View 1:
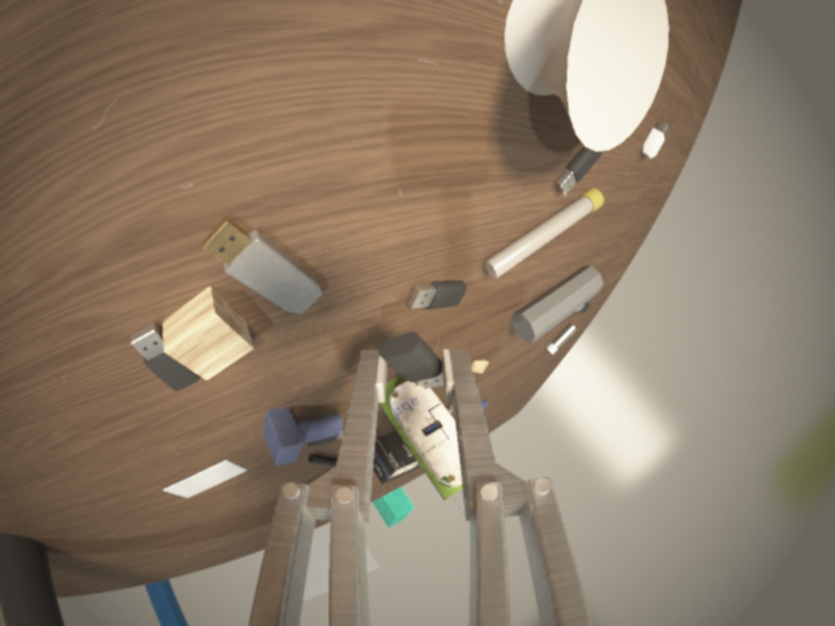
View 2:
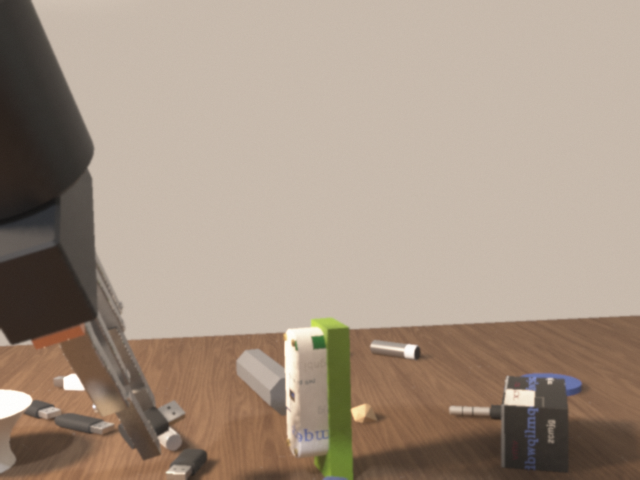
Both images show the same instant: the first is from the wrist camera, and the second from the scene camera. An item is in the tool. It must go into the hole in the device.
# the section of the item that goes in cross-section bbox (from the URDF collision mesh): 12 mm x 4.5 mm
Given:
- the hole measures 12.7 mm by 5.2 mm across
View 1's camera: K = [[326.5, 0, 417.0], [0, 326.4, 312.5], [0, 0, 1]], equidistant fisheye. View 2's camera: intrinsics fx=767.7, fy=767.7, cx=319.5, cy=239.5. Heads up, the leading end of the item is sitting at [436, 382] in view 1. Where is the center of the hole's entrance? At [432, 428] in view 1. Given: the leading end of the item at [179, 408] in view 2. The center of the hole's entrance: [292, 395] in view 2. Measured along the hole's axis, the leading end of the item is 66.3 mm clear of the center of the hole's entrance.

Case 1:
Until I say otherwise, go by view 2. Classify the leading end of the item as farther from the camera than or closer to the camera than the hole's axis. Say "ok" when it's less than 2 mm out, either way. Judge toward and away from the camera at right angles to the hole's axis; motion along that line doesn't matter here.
ok
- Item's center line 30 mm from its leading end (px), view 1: [404, 351]
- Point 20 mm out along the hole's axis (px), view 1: [433, 418]
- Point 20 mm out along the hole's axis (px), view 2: [259, 398]
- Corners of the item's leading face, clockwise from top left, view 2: [174, 399], [185, 412], [185, 418], [174, 405]
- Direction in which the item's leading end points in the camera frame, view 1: [0.45, 0.56, 0.70]
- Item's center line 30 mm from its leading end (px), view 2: [133, 433]
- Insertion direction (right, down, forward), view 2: [0.96, -0.05, 0.29]
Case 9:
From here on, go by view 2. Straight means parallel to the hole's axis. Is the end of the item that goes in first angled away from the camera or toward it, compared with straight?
away
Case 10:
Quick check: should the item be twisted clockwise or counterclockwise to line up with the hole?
counterclockwise
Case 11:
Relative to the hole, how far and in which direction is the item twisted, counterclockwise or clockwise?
It's twisted 31° clockwise.
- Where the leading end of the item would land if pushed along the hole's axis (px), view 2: [291, 396]
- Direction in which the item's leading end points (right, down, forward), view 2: [0.75, -0.32, 0.58]
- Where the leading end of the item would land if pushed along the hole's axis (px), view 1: [432, 426]
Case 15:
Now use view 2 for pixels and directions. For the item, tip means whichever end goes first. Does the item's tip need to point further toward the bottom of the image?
Yes
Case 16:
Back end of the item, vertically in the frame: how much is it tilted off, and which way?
20°, down
